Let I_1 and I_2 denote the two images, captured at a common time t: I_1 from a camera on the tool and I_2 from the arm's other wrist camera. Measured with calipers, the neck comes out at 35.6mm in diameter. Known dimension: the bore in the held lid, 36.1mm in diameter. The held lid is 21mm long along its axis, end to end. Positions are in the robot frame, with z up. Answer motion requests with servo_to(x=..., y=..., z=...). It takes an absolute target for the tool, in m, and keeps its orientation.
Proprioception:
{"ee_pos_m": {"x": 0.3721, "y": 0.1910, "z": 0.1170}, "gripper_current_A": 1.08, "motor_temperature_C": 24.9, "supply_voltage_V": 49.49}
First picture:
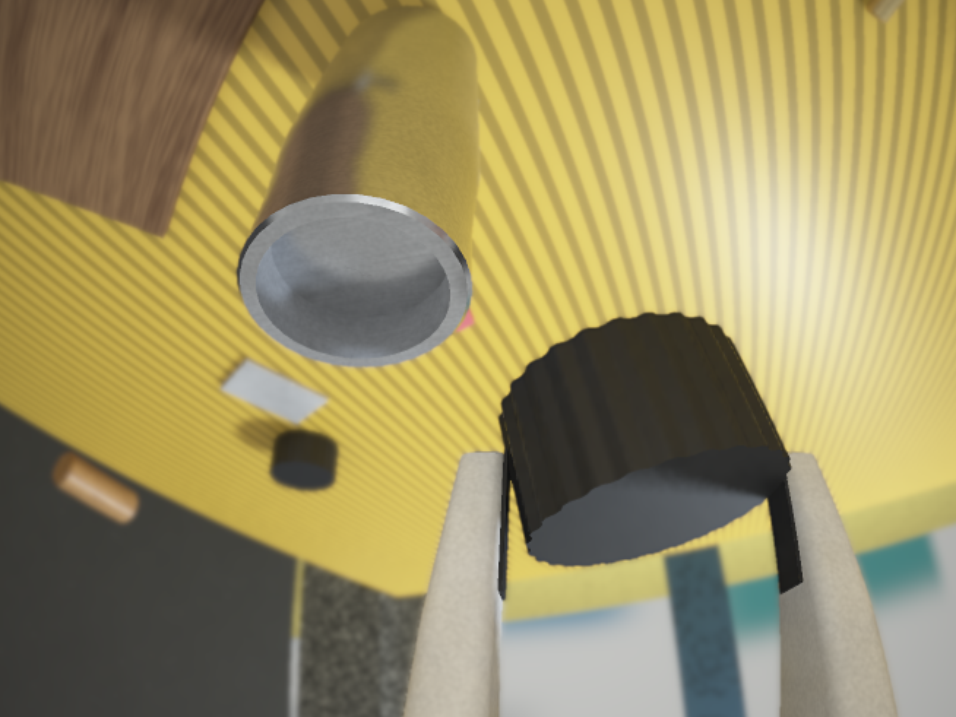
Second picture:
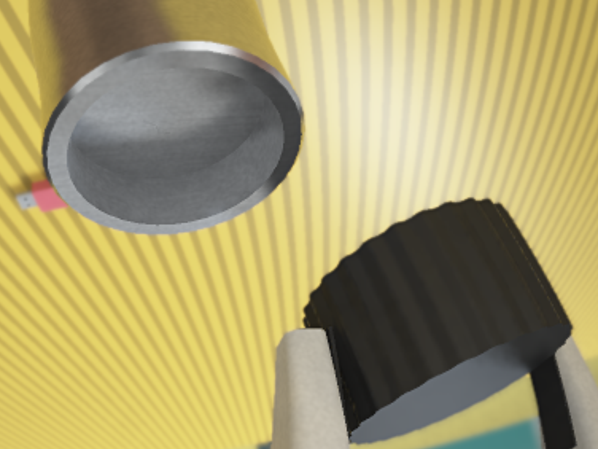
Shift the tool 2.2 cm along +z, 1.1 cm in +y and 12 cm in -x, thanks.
servo_to(x=0.2521, y=0.2020, z=0.1390)

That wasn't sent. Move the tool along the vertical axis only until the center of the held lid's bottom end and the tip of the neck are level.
servo_to(x=0.3721, y=0.1910, z=0.1069)
